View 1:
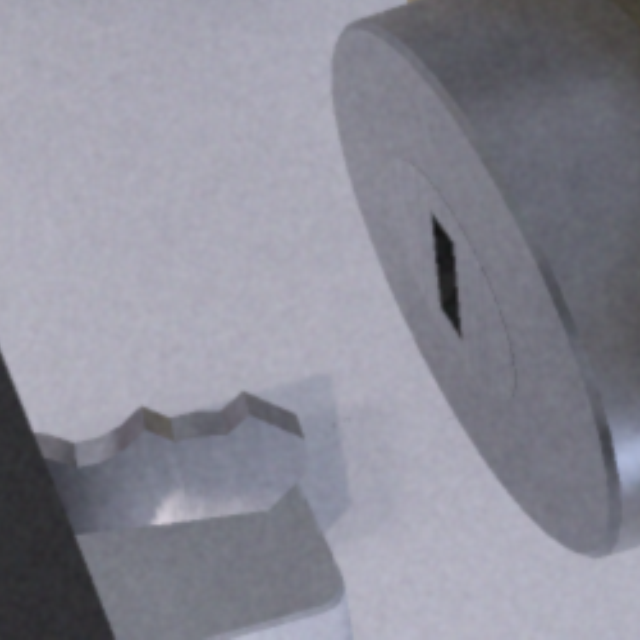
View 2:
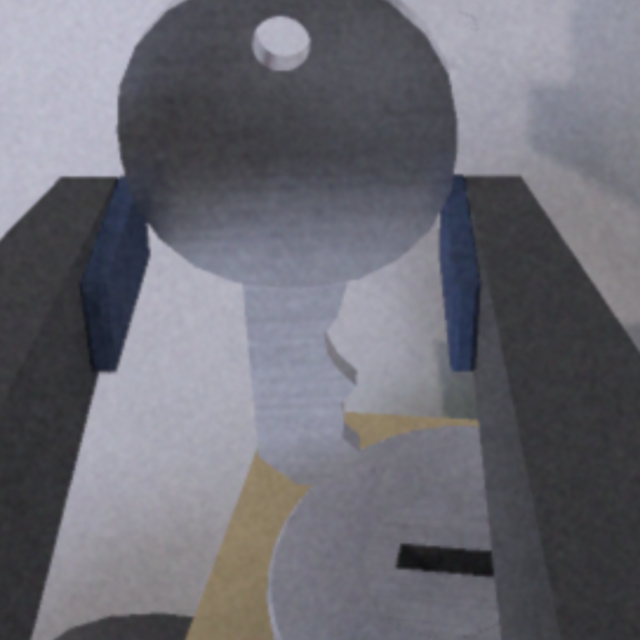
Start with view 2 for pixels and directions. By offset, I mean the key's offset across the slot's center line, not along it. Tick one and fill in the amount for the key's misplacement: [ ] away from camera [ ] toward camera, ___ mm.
Away from camera, 2.3 mm

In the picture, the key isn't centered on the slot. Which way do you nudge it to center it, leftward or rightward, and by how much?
Rightward, 10.1 mm

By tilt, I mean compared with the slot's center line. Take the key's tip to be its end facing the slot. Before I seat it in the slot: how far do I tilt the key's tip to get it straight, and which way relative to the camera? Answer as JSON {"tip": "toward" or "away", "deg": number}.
{"tip": "away", "deg": 7.3}

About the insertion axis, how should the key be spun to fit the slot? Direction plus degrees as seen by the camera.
CW 12.1°

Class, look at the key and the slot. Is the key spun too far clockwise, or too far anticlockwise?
anticlockwise

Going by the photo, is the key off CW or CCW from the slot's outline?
It's off 12.1° CCW.

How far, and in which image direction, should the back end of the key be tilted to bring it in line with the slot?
5.1° to the left

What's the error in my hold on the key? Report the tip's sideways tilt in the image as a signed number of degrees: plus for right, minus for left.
-5.1°
